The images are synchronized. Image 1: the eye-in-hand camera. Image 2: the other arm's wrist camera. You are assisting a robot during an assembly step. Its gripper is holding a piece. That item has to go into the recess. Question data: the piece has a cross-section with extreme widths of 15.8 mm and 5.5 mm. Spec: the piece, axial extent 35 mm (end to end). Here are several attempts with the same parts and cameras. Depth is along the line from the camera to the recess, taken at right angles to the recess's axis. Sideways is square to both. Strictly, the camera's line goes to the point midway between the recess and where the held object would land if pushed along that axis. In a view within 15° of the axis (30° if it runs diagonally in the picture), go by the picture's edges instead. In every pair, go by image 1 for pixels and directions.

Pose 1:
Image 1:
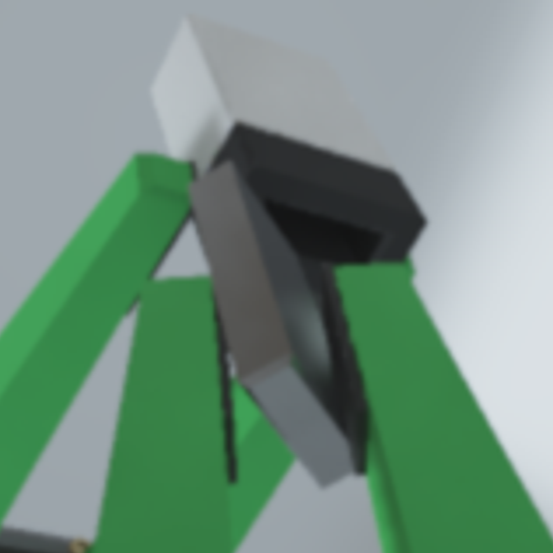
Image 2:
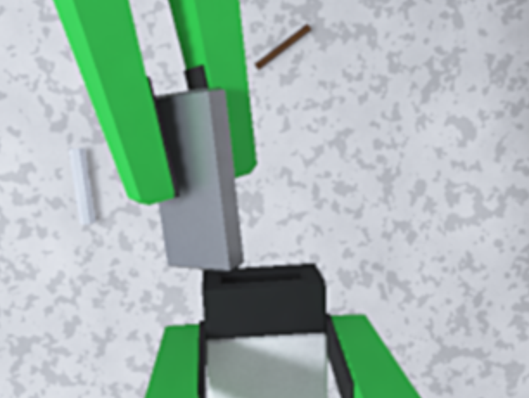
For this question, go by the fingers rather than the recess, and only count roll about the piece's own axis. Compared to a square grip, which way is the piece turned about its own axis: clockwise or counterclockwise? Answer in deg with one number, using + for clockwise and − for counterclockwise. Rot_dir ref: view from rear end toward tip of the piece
-28
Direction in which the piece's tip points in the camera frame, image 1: [-0.11, -0.47, 0.88]

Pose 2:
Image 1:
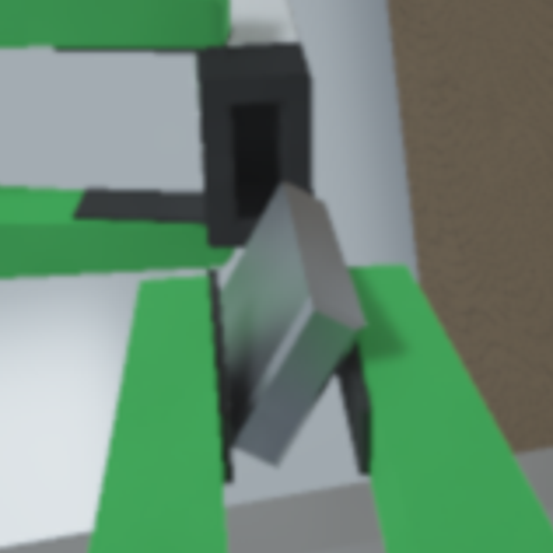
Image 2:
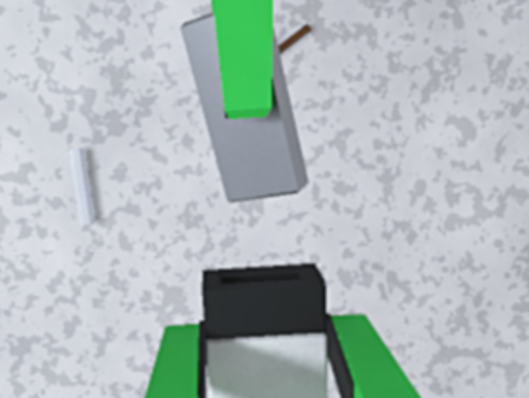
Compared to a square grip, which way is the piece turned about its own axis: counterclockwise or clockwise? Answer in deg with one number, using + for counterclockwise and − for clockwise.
-31
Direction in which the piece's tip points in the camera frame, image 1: [0.02, -0.26, 0.97]
